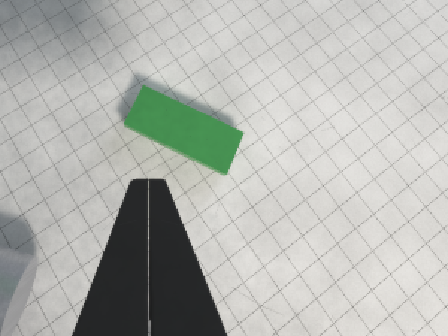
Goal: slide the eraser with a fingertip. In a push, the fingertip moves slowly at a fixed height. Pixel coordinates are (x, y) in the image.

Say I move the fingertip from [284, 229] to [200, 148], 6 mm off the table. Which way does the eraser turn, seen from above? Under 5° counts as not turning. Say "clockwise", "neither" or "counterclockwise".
neither
